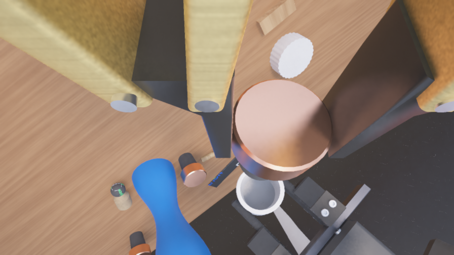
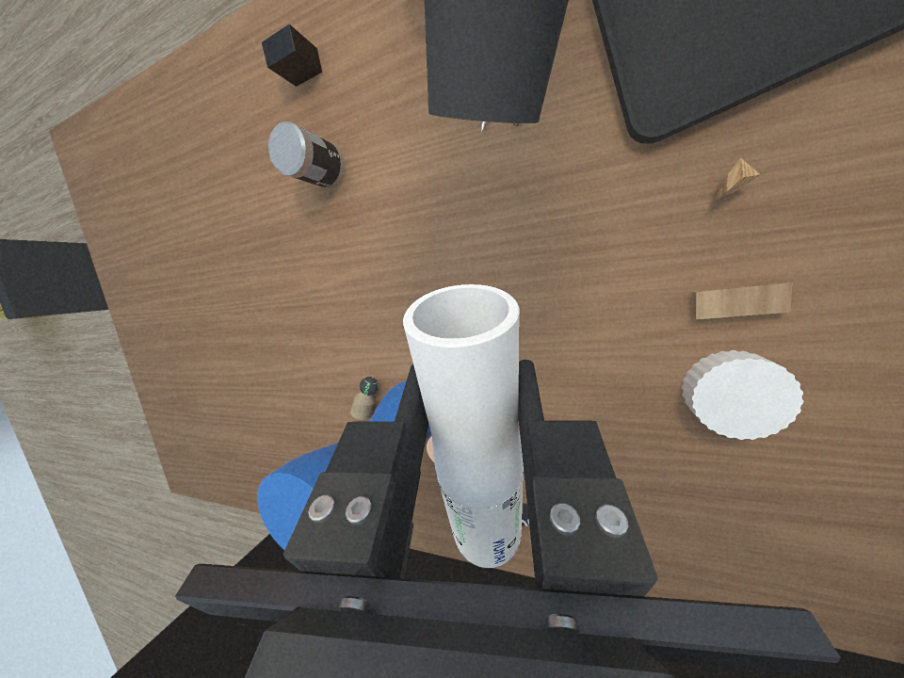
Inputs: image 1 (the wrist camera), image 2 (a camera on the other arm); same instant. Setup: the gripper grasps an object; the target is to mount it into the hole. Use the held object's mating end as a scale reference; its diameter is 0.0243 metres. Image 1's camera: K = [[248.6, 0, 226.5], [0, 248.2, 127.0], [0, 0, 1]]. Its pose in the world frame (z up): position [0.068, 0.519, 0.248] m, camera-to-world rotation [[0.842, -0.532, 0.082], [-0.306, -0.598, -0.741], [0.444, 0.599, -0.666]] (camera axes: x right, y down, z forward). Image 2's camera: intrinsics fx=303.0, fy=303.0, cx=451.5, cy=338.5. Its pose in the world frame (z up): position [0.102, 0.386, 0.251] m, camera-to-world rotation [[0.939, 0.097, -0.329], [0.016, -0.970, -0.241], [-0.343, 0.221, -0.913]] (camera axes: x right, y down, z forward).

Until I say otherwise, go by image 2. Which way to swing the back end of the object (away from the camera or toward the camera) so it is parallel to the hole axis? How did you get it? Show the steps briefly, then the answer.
If it were straight, the object would be seen about 90° from end-on
It's seen about 87° from end-on
Its back end leans 90 - 87 = 3° toward the camera, so its tip points away from the camera
Answer: Away
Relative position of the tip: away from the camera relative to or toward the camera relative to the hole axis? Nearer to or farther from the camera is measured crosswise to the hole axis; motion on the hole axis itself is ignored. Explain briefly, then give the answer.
Tip at (483, 117), hole at (460, 310)
Gap along the axis ≈ 39.3 mm
Pushed straight in, it lands at (491, 292)
Its miss has a component of 14.2 px away from the camera
Scale that way ≈ 1.84 px/mm
Offset = 14.2 / 1.84 = 7.7 mm
Answer: Away
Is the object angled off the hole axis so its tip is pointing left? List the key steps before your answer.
Tip at (483, 117)
10 mm back along its center line: (490, 48)
If it were straight, that would be at (479, 49)
The difference has a component of 10.3 px right
At about 5.66 px/mm, that's 10.3 / 5.66 = 1.8 mm
Its back end leans asin(1.8 / 10) = 10° that way, so its tip points left
Answer: Yes
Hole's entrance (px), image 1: (260, 189)
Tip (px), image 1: (260, 158)
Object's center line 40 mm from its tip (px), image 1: (281, 123)
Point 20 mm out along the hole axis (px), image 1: (260, 186)
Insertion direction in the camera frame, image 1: [0.11, 0.31, 0.94]
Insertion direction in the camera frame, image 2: [0.12, 0.80, 0.58]
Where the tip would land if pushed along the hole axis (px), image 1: (259, 170)
